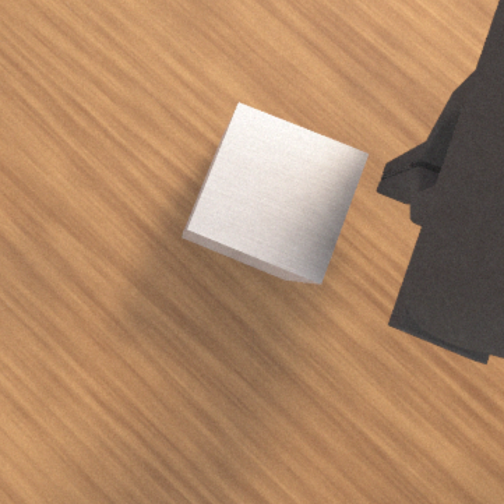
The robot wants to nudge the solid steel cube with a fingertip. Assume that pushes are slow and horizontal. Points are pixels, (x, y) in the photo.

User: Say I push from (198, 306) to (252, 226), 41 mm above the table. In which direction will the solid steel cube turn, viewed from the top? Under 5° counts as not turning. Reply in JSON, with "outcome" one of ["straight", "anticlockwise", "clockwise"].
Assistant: {"outcome": "straight"}
